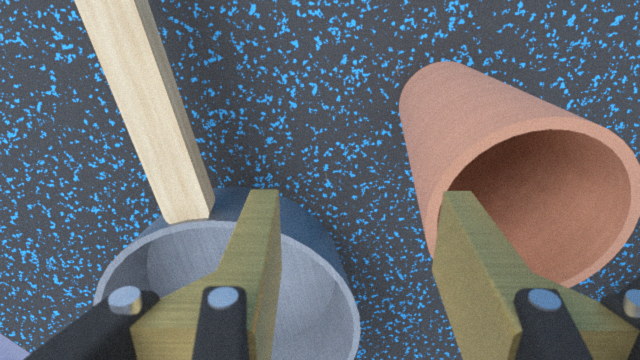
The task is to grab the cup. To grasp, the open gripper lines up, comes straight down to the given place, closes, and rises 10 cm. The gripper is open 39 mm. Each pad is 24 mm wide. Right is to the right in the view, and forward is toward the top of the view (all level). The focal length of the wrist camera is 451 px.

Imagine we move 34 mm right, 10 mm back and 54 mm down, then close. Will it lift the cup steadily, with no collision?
Yes

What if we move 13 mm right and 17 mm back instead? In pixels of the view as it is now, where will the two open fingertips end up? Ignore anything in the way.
[332, 284] and [479, 285]

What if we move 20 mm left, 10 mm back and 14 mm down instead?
[217, 235] and [353, 235]
